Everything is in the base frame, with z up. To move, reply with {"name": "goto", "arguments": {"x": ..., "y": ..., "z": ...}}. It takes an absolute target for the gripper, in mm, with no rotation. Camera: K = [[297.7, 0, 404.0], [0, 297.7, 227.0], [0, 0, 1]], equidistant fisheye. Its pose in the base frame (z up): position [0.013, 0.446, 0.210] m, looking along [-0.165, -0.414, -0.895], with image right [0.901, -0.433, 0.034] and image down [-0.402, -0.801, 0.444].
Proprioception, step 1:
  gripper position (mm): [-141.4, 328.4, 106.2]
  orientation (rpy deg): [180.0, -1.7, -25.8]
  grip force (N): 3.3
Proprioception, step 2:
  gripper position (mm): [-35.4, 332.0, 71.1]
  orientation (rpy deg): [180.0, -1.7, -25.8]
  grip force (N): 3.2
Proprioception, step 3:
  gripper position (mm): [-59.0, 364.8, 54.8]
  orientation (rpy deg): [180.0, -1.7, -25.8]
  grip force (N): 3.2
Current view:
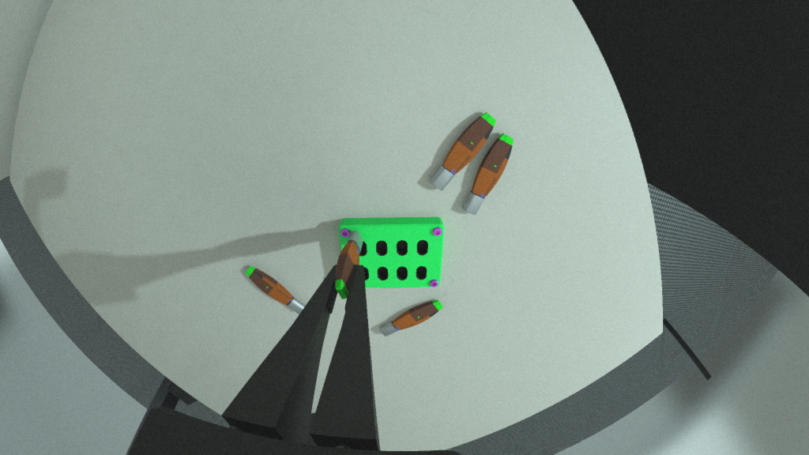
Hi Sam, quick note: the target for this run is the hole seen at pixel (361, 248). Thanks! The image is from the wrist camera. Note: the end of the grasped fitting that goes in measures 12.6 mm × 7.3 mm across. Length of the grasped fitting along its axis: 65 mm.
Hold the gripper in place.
{"name": "goto", "arguments": {"x": -59.0, "y": 364.8, "z": 54.8}}
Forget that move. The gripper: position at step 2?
[-35.4, 332.0, 71.1]
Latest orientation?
[180.0, -1.7, -25.8]
